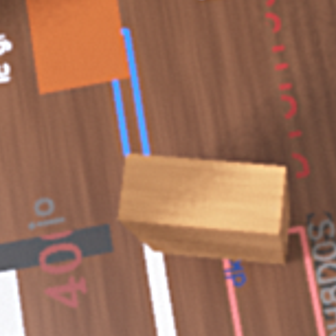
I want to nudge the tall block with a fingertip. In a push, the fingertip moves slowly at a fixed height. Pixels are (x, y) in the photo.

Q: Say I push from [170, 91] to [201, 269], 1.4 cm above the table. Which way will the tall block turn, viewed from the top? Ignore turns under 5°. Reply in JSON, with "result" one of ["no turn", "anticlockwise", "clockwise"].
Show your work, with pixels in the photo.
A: In the photo, it goes mostly down.
The center of mass is at [213, 213]. Projected to the push's height, it's at [219, 226].
The push's line passes left of the center of mass.
Pushing down, left of the center of mass, turns it counterclockwise.
Answer: {"result": "anticlockwise"}
